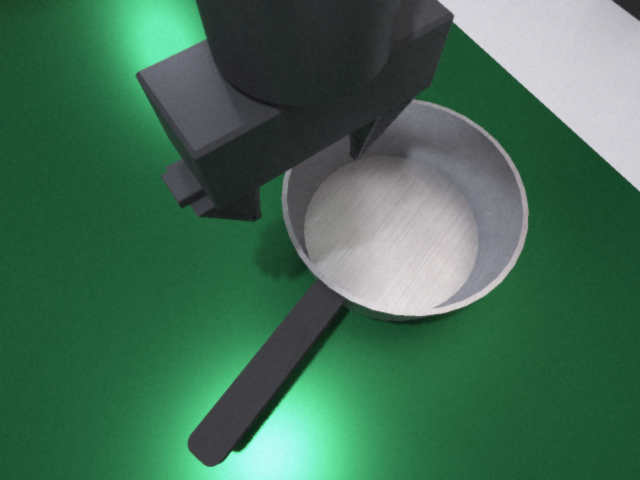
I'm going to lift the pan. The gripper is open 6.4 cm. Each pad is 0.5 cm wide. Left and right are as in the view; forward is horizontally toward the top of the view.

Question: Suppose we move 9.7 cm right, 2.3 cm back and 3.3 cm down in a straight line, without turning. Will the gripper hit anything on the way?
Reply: No.
